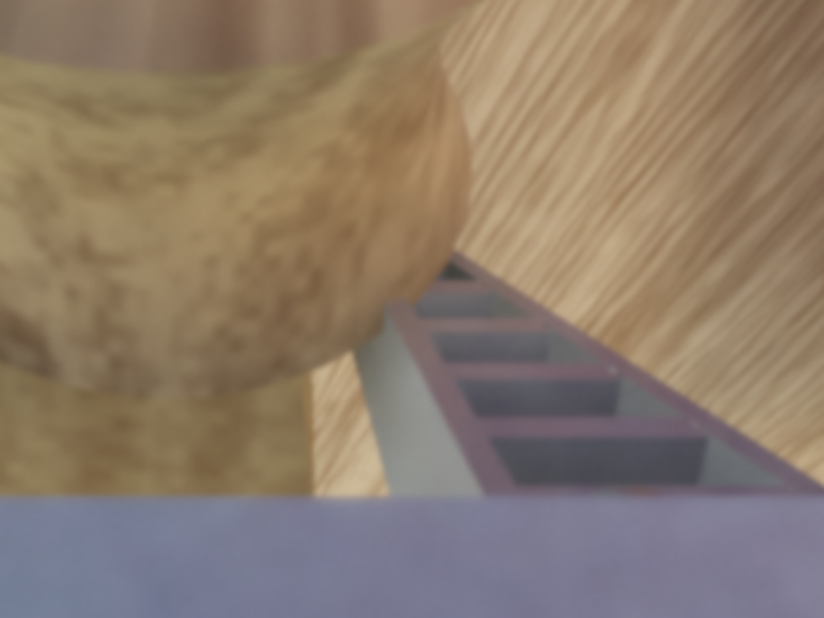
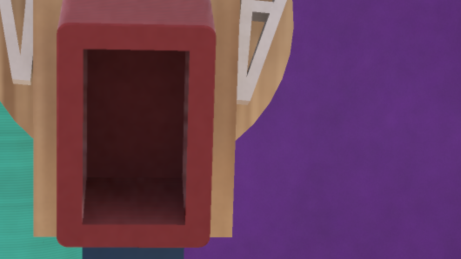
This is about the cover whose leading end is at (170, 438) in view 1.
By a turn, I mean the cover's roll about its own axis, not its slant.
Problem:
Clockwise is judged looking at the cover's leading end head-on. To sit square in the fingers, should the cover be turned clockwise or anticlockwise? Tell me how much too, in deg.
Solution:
5° clockwise

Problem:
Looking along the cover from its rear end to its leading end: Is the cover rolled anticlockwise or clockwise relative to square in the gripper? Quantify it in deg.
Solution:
5° clockwise

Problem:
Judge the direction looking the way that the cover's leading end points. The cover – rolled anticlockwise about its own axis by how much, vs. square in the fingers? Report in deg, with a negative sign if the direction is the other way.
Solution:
-5

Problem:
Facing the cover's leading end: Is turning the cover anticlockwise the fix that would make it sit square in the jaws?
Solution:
no
